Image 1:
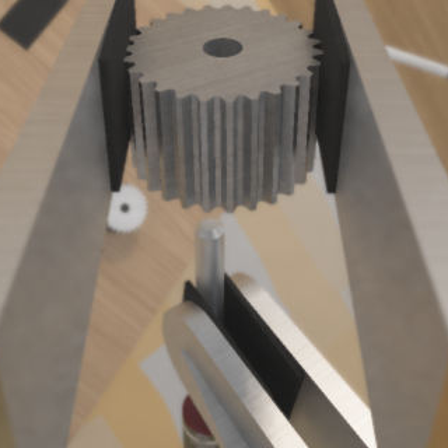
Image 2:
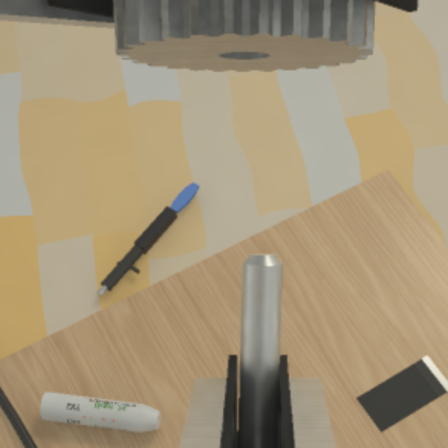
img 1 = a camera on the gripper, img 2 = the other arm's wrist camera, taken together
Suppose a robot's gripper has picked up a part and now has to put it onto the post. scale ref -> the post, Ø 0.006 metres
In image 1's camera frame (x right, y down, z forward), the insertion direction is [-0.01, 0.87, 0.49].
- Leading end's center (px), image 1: (223, 151)
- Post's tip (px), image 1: (209, 224)
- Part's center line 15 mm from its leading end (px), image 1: (222, 75)
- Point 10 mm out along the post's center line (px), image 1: (209, 184)
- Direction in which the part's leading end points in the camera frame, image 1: [0.01, 0.86, 0.51]
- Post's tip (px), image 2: (263, 254)
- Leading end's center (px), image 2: (244, 55)
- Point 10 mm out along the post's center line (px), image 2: (265, 180)
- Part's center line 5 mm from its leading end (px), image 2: (244, 9)
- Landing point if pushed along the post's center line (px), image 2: (240, 259)
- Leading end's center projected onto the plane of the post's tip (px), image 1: (223, 257)
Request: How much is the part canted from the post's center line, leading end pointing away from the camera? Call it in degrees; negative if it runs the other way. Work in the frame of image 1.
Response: +1.0
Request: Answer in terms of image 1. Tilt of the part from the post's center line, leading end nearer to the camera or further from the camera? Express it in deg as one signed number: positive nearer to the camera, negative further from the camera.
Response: -1.0
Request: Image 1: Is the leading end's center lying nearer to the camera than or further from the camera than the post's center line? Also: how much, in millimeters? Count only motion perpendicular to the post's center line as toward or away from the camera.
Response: 9.0 mm nearer
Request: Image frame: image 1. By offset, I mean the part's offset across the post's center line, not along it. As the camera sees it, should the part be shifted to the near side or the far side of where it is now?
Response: the far side
